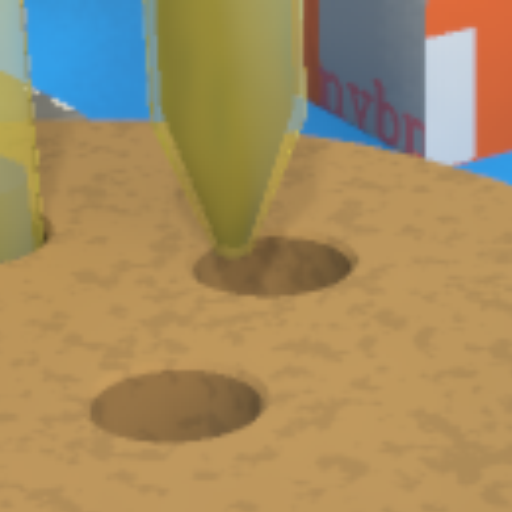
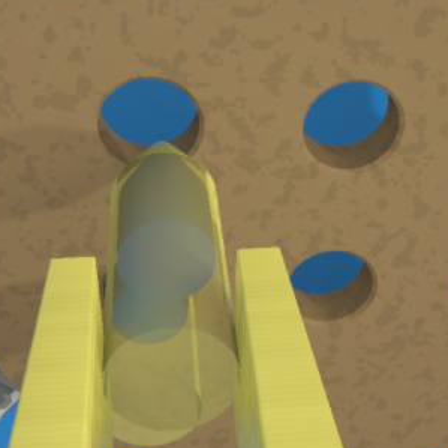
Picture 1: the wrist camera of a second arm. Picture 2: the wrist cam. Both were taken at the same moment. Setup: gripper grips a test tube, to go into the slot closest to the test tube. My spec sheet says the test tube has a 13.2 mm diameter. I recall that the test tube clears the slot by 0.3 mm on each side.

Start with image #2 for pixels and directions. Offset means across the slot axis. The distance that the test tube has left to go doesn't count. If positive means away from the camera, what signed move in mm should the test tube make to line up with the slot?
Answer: -3.0 mm

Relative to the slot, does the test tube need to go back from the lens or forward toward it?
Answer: Forward toward the lens, 3.0 mm.

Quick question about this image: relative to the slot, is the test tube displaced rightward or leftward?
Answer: It's displaced rightward.

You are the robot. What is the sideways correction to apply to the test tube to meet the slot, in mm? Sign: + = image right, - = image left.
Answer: -1.6 mm

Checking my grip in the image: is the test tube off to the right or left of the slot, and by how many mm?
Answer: Right, 1.6 mm
